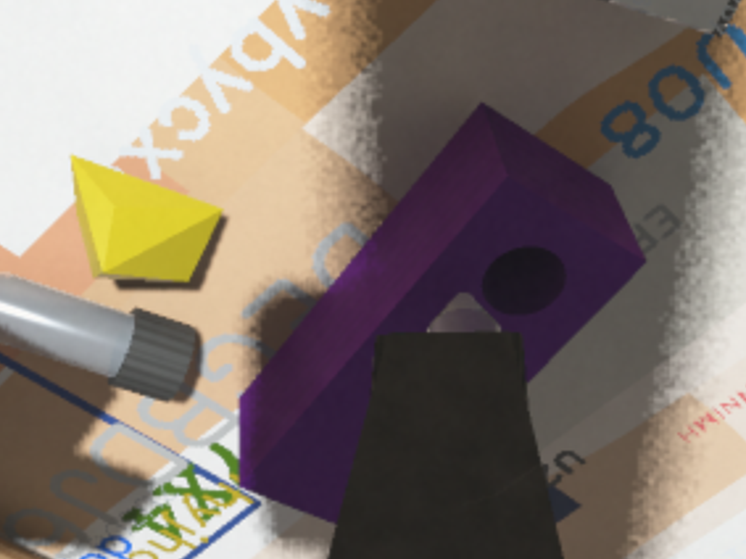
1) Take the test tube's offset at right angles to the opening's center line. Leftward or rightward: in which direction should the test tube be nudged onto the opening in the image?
Rightward
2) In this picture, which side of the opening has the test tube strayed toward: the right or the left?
It has strayed toward the left.
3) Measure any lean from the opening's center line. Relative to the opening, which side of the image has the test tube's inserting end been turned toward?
Right
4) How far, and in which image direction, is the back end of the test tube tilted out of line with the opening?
7.4° to the left
